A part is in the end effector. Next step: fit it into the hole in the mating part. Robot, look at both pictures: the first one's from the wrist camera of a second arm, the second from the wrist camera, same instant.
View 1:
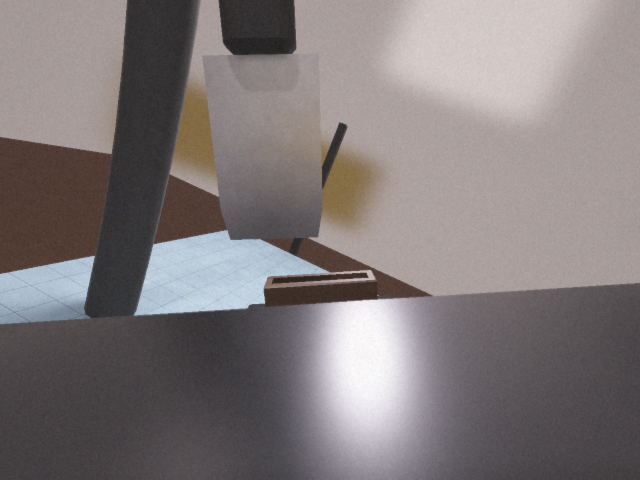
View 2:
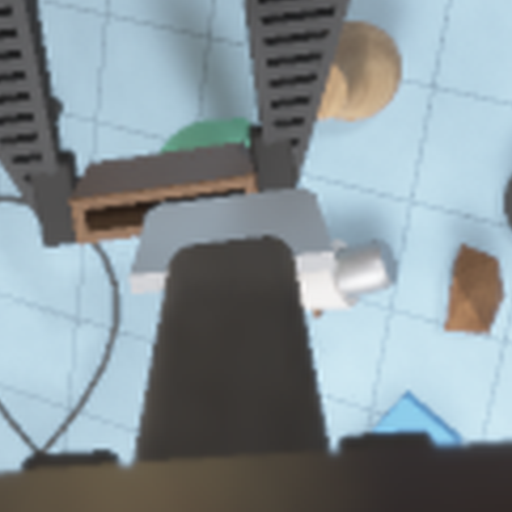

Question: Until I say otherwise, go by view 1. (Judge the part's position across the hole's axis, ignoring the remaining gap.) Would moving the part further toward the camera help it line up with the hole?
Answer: No
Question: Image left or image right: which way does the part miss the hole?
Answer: Image left
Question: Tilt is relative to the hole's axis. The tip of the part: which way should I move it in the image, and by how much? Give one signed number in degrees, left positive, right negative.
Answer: -2°
